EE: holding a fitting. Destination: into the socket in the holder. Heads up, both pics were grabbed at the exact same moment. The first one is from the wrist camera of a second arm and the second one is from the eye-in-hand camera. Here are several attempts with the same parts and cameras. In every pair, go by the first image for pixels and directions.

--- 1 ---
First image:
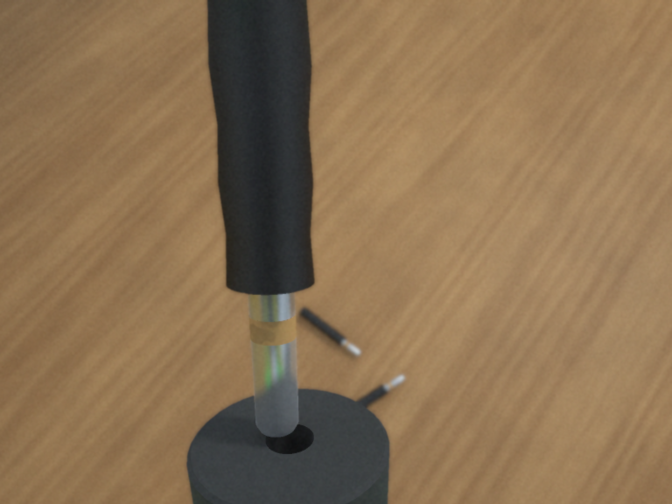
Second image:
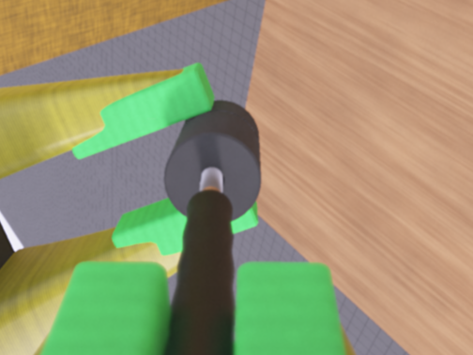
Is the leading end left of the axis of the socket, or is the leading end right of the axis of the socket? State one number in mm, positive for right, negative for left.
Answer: -1.0
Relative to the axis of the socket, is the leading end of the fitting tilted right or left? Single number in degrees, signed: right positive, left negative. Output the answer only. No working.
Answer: -1
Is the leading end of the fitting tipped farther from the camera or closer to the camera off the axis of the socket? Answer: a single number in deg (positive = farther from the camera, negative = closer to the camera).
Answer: -3
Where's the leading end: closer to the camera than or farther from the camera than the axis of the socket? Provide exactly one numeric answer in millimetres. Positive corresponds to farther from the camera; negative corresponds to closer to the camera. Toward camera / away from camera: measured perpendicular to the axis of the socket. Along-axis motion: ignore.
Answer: +0.6

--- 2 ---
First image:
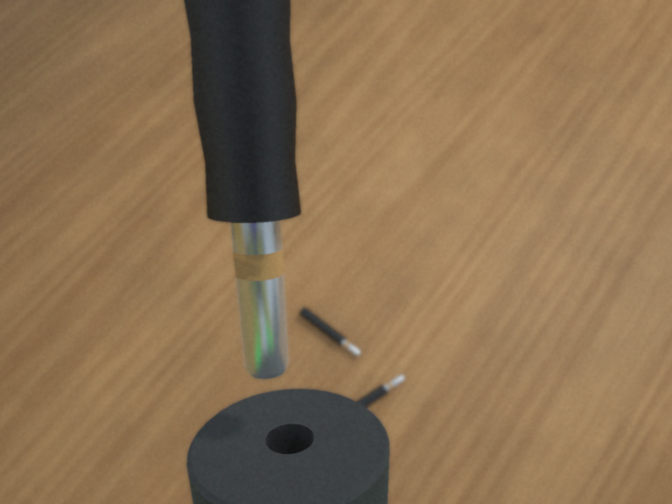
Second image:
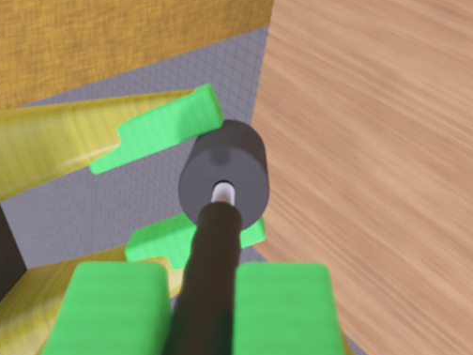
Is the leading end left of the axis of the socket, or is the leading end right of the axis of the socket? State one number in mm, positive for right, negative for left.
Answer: -1.5
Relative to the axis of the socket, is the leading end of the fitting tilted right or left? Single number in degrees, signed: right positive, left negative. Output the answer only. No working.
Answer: 0
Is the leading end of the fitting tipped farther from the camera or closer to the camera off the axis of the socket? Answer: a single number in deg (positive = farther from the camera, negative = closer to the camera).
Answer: 0
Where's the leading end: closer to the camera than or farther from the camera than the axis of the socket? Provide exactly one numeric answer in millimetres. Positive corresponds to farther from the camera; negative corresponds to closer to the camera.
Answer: +1.4
